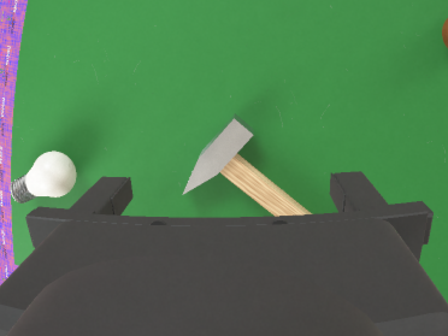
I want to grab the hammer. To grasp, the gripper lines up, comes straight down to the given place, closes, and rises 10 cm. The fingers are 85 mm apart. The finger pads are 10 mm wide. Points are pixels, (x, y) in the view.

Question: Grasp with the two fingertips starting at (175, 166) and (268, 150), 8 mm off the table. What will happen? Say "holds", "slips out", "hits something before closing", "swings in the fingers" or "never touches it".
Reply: holds
